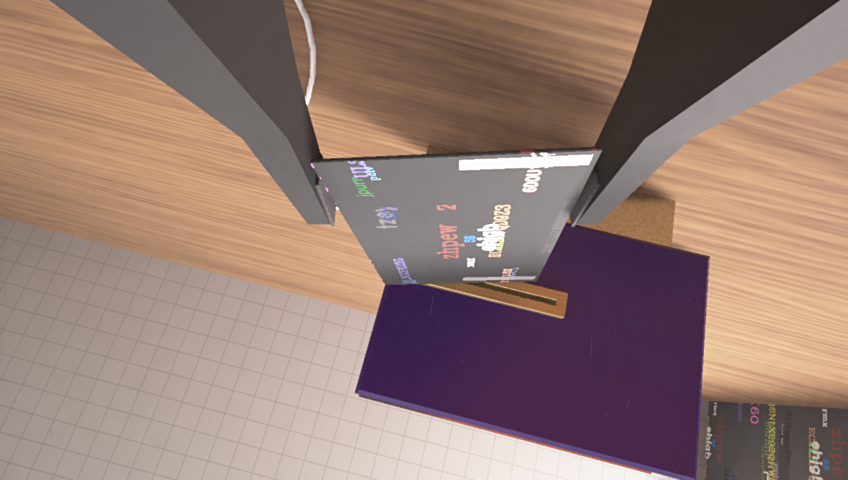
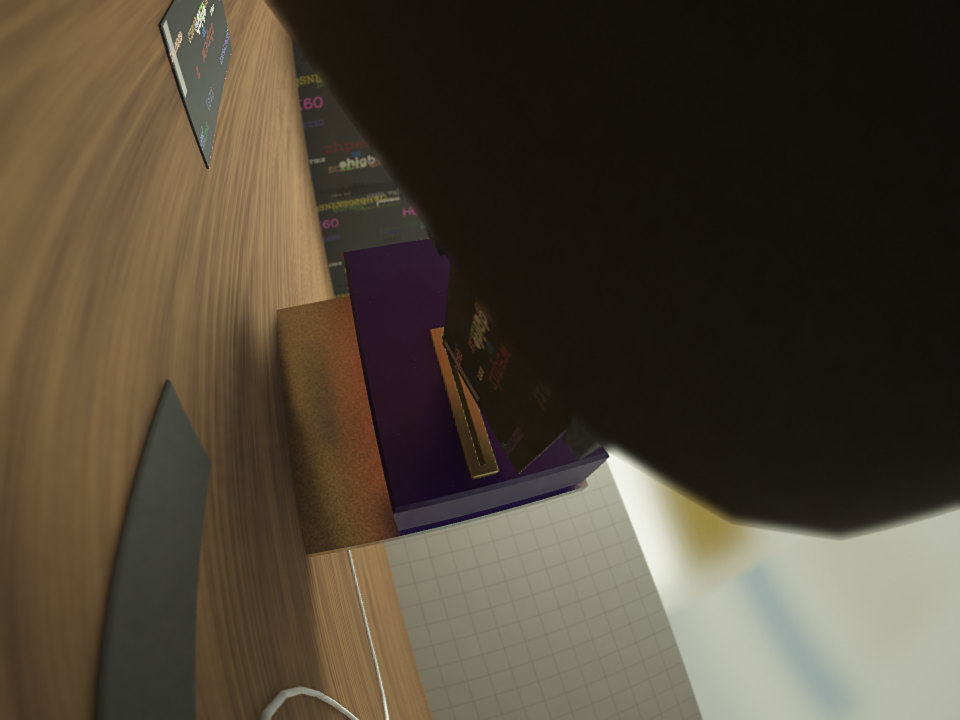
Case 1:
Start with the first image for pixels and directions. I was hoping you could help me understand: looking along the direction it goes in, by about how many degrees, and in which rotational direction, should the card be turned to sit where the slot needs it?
14° clockwise
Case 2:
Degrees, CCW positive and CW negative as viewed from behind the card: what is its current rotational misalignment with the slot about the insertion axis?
14°
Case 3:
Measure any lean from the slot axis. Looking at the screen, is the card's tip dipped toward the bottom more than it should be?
Yes
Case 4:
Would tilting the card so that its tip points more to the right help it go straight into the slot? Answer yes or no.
no
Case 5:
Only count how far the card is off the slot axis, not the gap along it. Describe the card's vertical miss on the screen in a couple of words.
Too far down
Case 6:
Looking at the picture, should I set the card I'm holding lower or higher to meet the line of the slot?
higher
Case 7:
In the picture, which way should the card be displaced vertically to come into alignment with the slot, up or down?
Up
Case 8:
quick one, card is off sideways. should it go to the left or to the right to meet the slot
to the right
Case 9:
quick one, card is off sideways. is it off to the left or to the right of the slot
to the left
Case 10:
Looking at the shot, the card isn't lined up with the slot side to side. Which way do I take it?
Right
